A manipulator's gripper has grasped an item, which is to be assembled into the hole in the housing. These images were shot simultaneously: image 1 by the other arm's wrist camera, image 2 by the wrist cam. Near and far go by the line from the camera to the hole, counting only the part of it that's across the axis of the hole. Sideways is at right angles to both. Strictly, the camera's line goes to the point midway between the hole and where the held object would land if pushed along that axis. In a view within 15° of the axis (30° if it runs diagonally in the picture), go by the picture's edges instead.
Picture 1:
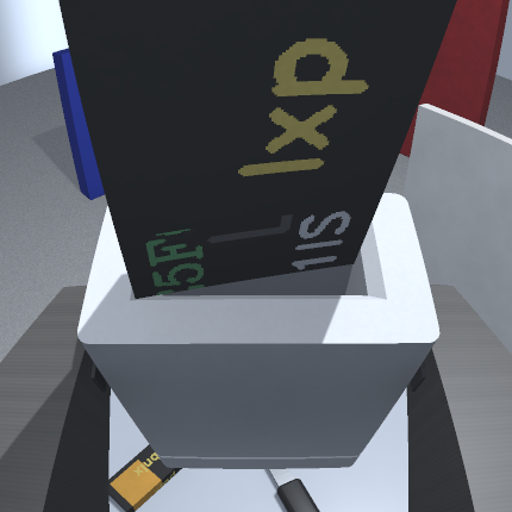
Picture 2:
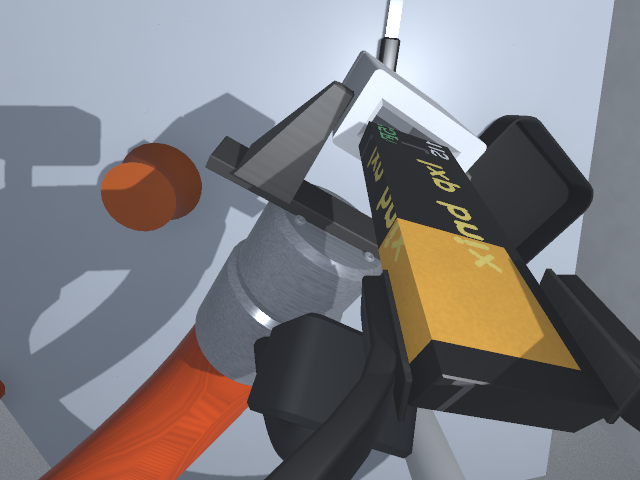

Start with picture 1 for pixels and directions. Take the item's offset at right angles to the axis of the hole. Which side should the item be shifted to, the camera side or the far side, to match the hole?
The far side, 1.3 mm.
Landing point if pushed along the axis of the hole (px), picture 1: (241, 264)
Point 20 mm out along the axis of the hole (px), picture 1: (257, 140)
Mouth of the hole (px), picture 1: (258, 256)
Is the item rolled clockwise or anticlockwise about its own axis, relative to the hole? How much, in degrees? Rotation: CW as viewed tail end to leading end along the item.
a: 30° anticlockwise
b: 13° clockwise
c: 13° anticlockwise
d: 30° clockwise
c
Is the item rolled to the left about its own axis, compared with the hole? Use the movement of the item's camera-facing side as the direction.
No
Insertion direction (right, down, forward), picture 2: [0.03, -0.56, 0.83]
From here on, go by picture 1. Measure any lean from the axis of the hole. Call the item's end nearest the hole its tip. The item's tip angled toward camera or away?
away
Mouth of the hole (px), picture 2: (409, 144)
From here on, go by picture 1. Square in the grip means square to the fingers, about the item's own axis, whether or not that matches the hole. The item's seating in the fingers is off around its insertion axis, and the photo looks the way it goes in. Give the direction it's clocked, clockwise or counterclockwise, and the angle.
clockwise, 20°
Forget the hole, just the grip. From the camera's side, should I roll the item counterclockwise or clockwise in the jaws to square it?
counterclockwise
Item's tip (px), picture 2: (403, 146)
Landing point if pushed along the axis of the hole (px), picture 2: (401, 144)
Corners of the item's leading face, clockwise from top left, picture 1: (129, 243), (333, 214), (353, 265), (135, 300)
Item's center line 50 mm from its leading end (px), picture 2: (443, 240)
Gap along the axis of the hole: 2.5 mm
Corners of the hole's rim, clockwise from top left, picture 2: (383, 107), (452, 154), (432, 177), (365, 133)
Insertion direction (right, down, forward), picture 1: [0.01, 0.49, 0.87]
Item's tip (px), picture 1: (240, 252)
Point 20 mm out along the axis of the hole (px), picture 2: (422, 166)
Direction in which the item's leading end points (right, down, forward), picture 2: [0.00, -0.64, 0.77]
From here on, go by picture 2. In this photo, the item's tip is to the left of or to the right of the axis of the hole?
Left
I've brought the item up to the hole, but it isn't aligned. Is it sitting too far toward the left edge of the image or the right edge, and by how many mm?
The left edge, 2.1 mm
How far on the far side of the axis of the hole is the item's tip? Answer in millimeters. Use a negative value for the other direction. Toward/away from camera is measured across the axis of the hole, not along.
-1.6
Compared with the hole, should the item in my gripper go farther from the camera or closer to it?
It should go farther from the camera.
